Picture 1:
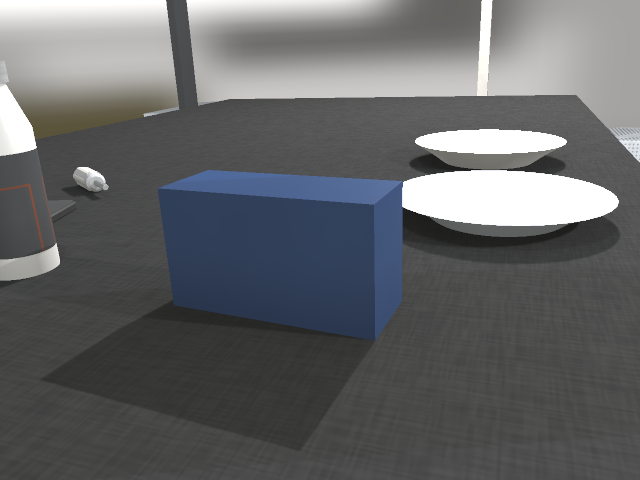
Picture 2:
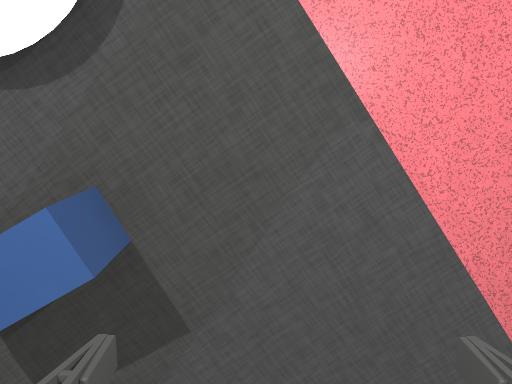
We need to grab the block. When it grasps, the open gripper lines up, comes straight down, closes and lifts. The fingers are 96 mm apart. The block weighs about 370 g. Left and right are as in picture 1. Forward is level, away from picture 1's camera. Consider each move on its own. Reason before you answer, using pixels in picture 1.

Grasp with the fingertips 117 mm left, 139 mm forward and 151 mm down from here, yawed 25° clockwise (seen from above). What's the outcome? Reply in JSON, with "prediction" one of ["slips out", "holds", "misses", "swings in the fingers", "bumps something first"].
Open fingertips: [291, 213] and [317, 263]
Their height above the table: 33 mm
Way in: a finger hits the block at [323, 193].
Answer: {"prediction": "bumps something first"}

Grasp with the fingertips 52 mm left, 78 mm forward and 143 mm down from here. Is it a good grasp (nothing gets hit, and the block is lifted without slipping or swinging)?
Open fingertips: [366, 231] and [513, 283]
Their height above the table: 40 mm
Way in: a finger hits the block at [357, 180].
Answer: No

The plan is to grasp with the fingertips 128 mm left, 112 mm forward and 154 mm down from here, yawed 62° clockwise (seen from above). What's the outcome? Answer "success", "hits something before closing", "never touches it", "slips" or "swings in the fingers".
Open fingertips: [232, 289] and [319, 230]
Their height above the table: 30 mm
Way in: clear.
The fingers overlap it by 41 mm from their tips.
Width at the pads: 48 mm
Once gripped, the pads press on it head-on.
Weight: about 370 g
Center of mass: [282, 246], 1 mm horizontally from the middle of where it's gripped
The pads can hold that.
Answer: success

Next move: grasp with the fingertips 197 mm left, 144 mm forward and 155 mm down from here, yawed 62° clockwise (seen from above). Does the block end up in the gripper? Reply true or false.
Open fingertips: [115, 271] and [220, 221]
Their height above the table: 29 mm
Way in: clear.
Between the pads: nothing. They close 8 mm to the side of it.
Answer: false

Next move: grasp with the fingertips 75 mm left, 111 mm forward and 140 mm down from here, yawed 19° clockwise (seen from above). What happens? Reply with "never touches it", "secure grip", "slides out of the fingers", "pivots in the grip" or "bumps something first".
Open fingertips: [348, 207] and [415, 258]
Their height above the table: 43 mm
Way in: clear.
The fingers overlap it by 27 mm from their tips.
They meet a corner or a slope.
That's too steep for friction to hold.
Answer: slides out of the fingers

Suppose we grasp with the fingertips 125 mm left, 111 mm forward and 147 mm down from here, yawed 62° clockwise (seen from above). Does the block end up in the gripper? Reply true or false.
Open fingertips: [238, 276] and [324, 220]
Their height above the table: 36 mm
Way in: clear.
The fingers overlap it by 34 mm from their tips.
Width at the pads: 47 mm
Once gripped, the pads press on it head-on.
Weight: about 370 g
Center of mass: [282, 246], 3 mm horizontally from the middle of where it's gripped
The pads can hold that.
Answer: true
